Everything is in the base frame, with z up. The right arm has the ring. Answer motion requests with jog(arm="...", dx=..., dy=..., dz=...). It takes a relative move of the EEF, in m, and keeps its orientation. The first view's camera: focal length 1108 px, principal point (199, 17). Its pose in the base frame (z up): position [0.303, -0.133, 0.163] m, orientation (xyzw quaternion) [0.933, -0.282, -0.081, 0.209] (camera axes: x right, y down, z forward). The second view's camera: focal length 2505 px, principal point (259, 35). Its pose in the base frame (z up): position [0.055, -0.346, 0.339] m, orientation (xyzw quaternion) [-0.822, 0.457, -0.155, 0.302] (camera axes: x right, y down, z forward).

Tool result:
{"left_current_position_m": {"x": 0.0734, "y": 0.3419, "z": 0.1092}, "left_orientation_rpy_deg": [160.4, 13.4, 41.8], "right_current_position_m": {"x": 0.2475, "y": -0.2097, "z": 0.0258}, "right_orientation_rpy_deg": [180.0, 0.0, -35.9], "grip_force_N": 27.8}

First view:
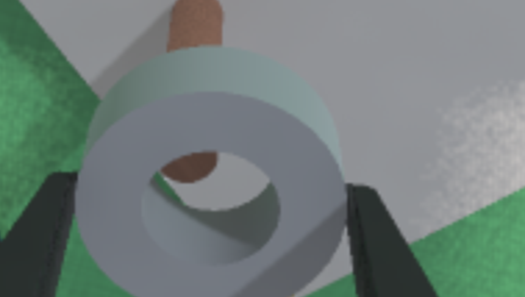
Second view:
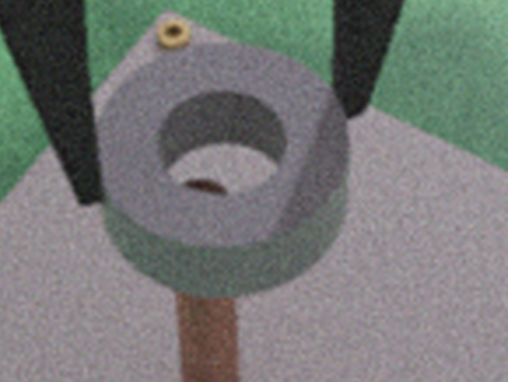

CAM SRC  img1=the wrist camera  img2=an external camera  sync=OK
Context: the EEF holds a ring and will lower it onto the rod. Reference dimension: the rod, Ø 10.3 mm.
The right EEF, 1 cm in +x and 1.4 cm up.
jog(arm="right", dx=0.0100, dy=0.0000, dz=0.0140)
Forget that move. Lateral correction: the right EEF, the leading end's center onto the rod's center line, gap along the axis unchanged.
jog(arm="right", dx=-0.0035, dy=0.0024, dz=0.0000)
